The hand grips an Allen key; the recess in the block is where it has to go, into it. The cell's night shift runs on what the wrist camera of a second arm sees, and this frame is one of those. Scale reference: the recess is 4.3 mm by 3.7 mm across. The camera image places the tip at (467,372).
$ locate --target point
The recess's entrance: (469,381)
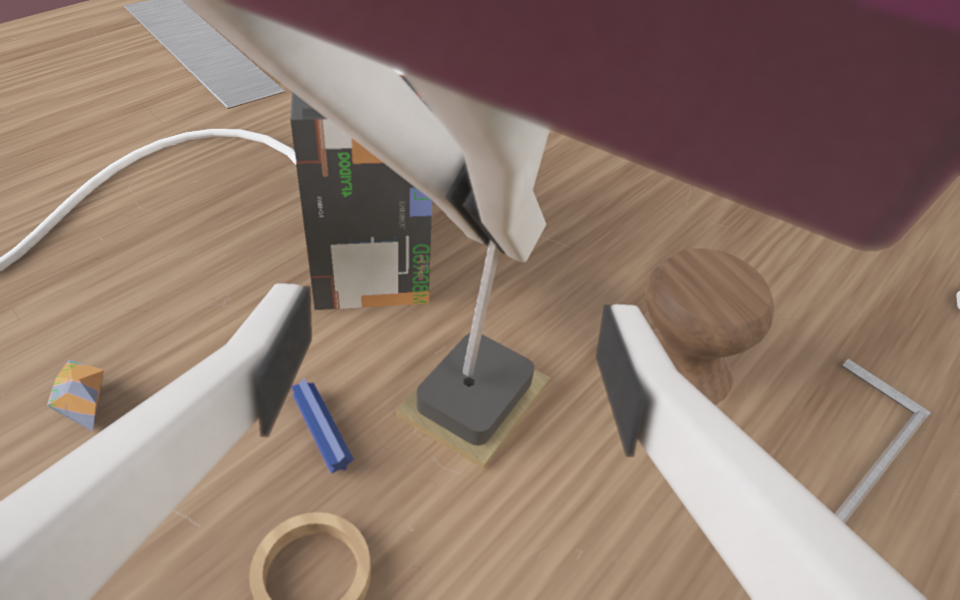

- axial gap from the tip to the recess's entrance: 3.8 mm
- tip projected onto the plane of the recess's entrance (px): (467,380)
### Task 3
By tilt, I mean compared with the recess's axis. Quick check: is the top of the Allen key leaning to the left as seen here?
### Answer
No.
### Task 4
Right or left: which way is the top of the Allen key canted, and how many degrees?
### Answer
Right, 5 degrees
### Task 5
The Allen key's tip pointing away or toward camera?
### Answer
toward
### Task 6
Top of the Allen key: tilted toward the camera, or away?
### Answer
Away
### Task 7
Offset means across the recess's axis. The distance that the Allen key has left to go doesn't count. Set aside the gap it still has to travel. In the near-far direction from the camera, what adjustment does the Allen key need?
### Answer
Move it nearer the camera.
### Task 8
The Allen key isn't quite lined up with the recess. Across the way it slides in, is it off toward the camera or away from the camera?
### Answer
away
